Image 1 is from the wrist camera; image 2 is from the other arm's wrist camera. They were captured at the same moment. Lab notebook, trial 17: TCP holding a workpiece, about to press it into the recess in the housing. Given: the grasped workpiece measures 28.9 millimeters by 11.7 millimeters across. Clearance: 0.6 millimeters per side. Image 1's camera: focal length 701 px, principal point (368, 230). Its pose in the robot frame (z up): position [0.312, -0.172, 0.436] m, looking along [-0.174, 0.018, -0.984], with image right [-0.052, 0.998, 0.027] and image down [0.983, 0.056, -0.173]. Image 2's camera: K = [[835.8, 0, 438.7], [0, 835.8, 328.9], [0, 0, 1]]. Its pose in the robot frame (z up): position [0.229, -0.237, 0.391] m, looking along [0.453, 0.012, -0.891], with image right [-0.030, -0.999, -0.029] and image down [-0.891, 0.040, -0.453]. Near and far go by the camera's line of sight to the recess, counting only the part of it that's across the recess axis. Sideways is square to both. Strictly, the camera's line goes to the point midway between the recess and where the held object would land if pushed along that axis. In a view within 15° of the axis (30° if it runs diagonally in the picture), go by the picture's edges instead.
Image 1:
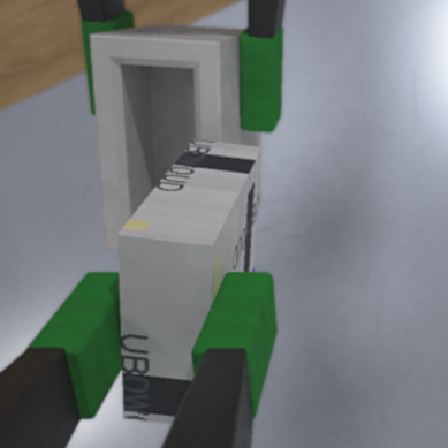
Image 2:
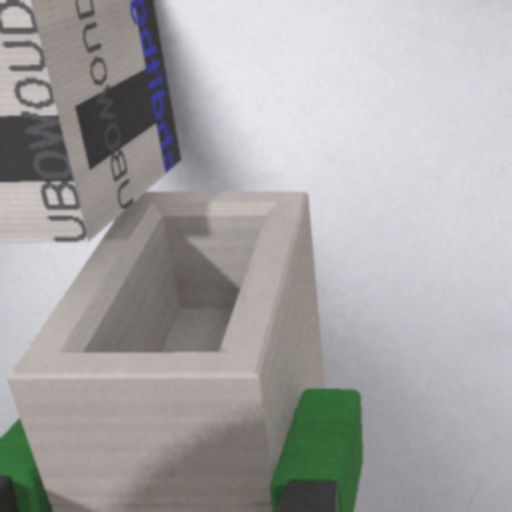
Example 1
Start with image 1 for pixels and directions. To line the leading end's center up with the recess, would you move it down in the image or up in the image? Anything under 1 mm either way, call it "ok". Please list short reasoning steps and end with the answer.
Leading end at (225, 219), recess at (158, 151)
Gap along the axis ≈ 3.2 mm
Pushed straight in, it lands at (229, 213)
Its miss has a component of 61.2 px down in the image
Scale that way ≈ 5.3 px/mm
Offset = 61.2 / 5.3 = 11.5 mm
Answer: Up

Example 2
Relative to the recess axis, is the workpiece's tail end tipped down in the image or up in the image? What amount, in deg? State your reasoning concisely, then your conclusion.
Leading end at (225, 219)
30 mm back along its center line: (181, 305)
If it were straight, that would be at (173, 285)
The difference has a component of 20.4 px down in the image
At about 6.5 px/mm, that's 20.4 / 6.5 = 3.1 mm
Its tail end leans asin(3.1 / 30) = 6° that way, so its leading end points up in the image
Answer: Down, 6 degrees

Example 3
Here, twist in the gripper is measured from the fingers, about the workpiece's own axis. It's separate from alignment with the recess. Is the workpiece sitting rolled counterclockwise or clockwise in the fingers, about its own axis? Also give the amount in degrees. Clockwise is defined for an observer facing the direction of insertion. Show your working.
Across its leading end, its midline runs from (192, 215) to (257, 223)
Square in the fingers, that would run from (193, 219) to (257, 219)
So it's rolled about 8° clockwise
Answer: Clockwise, 8 degrees

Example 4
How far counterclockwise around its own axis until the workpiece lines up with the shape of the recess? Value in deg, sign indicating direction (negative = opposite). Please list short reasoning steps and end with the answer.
Across its leading end, its midline runs from (192, 215) to (257, 223)
Matched to the recess, that would run from (192, 217) to (257, 220)
So it's rolled about 4° clockwise
Answer: 4

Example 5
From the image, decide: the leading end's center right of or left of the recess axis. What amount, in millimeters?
Right, 12.2 mm

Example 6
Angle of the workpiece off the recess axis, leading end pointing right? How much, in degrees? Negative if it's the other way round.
-2

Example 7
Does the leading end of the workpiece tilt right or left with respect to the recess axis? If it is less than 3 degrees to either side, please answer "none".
none
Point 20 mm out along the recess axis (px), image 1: (115, 180)
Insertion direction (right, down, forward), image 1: [0.05, -0.33, 0.94]
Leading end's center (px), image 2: (92, 196)
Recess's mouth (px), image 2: (184, 265)
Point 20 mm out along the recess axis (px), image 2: (150, 84)
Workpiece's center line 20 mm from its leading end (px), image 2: (51, 17)
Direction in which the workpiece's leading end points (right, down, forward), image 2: [0.03, 0.88, 0.47]
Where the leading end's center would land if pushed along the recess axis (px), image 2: (98, 221)

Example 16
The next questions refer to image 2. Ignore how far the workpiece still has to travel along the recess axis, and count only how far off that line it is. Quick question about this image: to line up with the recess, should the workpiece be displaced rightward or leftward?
It should be displaced rightward.

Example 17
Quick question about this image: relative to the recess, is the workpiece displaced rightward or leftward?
It's displaced leftward.
